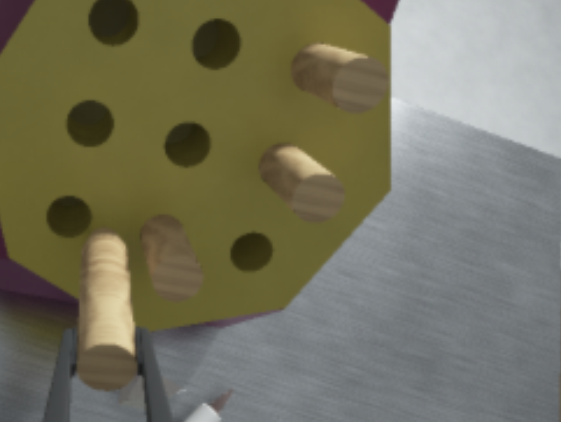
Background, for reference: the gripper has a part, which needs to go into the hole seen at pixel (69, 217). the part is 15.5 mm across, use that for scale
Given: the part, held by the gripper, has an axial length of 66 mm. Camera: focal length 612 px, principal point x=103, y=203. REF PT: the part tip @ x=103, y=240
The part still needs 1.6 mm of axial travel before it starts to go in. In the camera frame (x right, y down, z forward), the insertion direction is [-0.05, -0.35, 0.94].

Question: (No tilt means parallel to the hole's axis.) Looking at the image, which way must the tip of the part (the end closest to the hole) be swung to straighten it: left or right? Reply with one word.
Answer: left

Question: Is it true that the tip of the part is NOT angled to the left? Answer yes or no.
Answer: yes
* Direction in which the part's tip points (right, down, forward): [-0.01, -0.44, 0.90]
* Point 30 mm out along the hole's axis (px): x=69, y=253
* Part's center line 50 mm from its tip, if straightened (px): x=113, y=315

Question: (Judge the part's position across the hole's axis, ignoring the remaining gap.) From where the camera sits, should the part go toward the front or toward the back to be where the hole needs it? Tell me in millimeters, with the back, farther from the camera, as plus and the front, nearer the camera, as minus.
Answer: -9 mm

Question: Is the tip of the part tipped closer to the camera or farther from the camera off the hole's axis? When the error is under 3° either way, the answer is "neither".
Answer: Closer

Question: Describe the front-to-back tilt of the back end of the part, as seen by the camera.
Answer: Leaning away from the camera
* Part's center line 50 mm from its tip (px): x=105, y=329
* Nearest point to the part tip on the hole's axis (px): x=69, y=218
